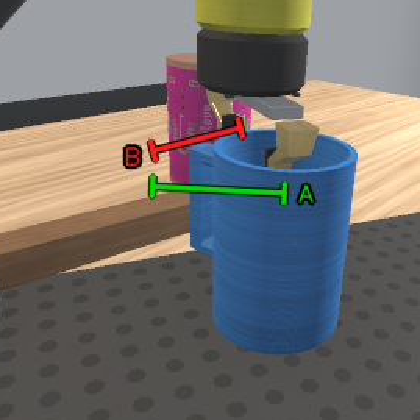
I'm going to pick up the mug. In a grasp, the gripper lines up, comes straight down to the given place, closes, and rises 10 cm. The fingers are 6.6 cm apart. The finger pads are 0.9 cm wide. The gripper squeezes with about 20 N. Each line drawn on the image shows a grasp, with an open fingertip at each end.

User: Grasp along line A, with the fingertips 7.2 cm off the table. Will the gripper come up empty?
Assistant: No.
